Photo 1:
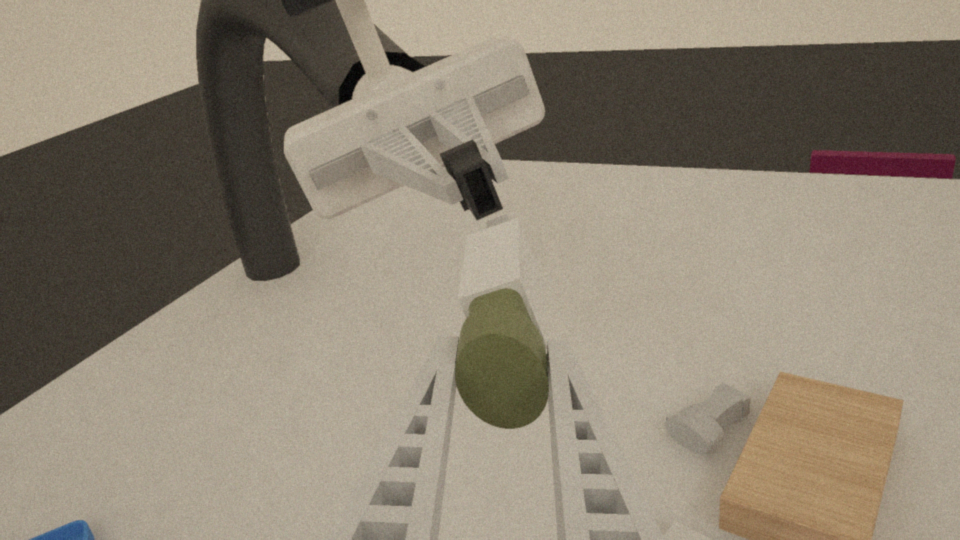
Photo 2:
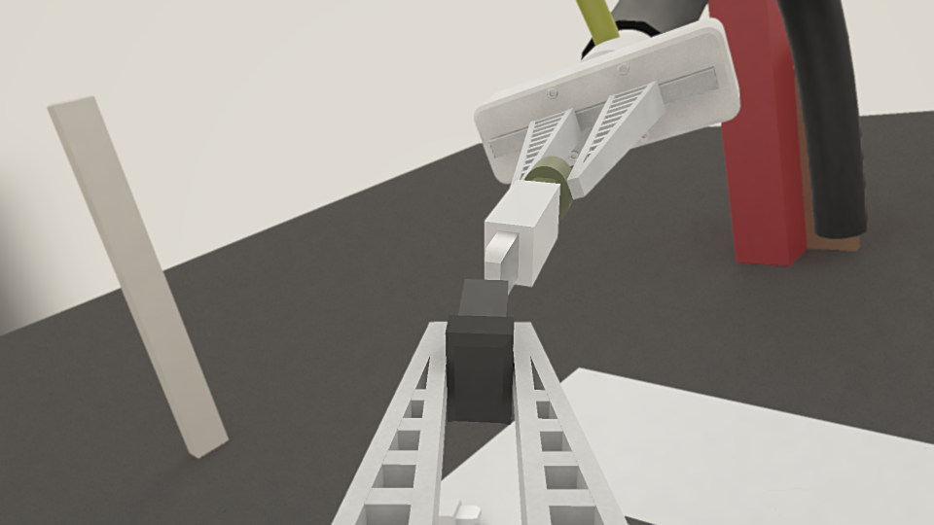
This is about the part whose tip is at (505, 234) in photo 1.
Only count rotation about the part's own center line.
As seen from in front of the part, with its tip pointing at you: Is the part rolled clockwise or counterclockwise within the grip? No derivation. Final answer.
clockwise
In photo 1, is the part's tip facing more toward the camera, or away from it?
away
